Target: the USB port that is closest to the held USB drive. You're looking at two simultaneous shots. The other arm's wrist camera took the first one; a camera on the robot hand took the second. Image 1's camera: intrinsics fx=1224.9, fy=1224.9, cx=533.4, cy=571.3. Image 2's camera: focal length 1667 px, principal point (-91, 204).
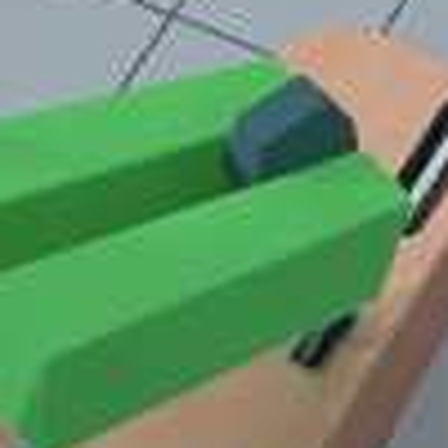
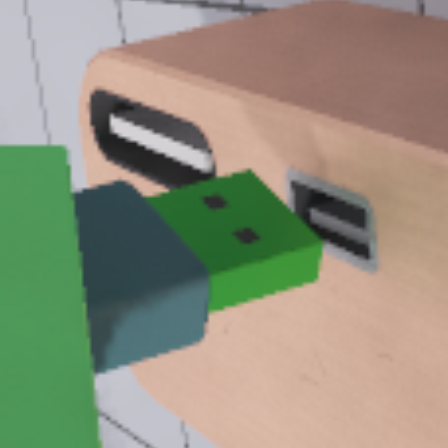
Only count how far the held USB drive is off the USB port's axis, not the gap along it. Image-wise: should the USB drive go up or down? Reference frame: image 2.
Down

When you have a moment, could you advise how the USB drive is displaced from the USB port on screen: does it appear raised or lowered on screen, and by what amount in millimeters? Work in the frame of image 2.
Raised, 1 mm

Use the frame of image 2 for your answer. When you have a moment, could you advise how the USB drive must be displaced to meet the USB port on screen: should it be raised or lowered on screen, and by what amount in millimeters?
Lowered, 1 mm

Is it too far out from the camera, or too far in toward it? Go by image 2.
Too far out from the camera, 2 mm.

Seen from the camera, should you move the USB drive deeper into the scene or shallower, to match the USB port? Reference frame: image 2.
Shallower

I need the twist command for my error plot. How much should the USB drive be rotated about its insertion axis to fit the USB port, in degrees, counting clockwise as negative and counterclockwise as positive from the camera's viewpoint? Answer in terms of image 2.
22°

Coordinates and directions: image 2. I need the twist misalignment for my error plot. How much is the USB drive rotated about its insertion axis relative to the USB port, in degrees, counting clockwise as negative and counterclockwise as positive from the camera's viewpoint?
-22°
